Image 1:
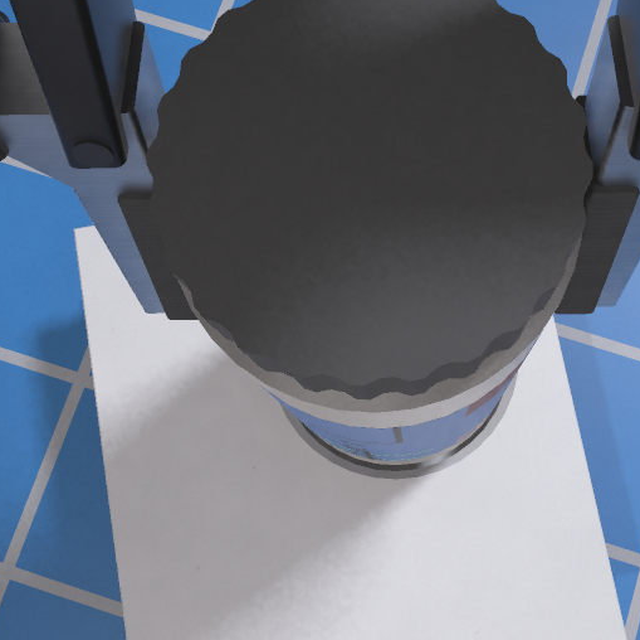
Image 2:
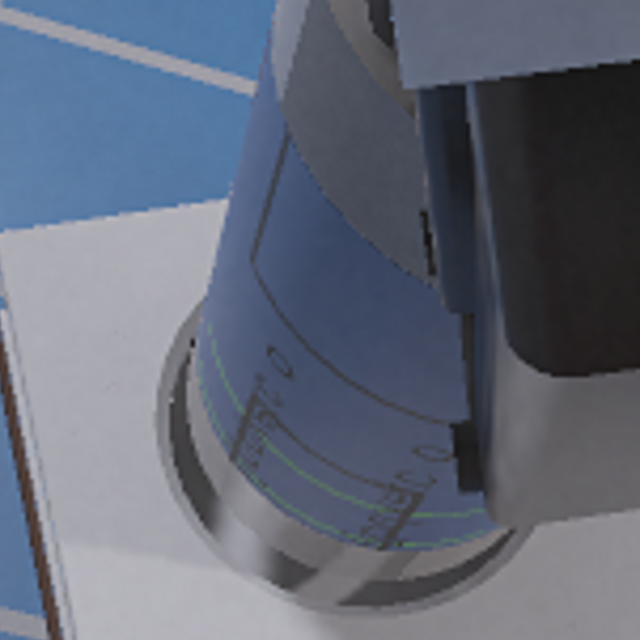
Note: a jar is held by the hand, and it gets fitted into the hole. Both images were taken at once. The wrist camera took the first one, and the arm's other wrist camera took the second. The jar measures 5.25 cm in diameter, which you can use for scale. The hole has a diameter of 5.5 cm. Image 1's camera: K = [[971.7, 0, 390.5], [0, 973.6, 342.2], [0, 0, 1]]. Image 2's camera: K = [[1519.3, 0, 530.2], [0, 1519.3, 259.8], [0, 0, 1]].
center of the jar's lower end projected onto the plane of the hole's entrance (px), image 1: (394, 355)
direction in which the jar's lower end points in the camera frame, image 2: [-0.28, 0.44, 0.85]
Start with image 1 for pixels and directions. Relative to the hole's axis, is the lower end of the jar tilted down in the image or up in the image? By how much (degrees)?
1° up
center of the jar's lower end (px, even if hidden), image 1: (394, 351)
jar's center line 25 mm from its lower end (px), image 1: (391, 329)
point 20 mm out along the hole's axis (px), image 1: (395, 336)
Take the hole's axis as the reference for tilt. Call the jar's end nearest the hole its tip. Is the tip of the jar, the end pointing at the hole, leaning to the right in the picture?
Yes
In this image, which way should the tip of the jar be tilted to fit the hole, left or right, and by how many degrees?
Left, 2 degrees
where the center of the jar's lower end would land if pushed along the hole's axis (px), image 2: (367, 416)
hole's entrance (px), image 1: (394, 353)
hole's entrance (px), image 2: (364, 416)
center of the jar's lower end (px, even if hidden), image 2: (374, 401)
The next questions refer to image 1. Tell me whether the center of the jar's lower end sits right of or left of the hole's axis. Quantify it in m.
0.0000 m
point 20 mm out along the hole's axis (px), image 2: (389, 358)
